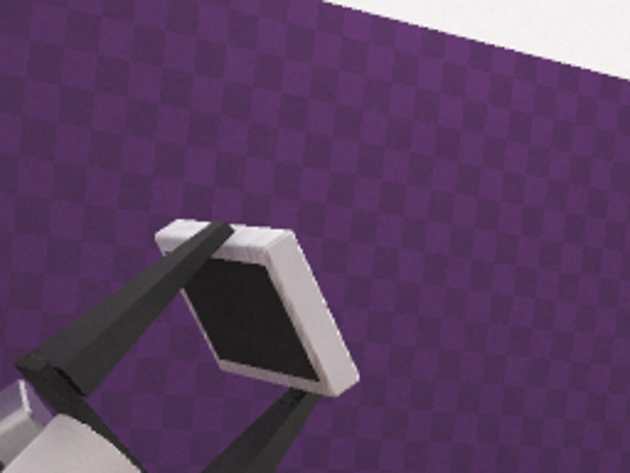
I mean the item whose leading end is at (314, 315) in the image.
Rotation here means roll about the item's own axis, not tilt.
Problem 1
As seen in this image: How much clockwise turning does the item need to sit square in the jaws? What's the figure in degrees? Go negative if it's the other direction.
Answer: -12
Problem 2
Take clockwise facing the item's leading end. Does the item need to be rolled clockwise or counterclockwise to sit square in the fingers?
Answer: Counterclockwise
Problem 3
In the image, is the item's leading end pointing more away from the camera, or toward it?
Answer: Toward
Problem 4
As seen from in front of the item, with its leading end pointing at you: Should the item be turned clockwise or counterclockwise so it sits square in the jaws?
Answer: Counterclockwise
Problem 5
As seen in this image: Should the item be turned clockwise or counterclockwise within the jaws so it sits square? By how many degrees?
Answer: Counterclockwise, 12°
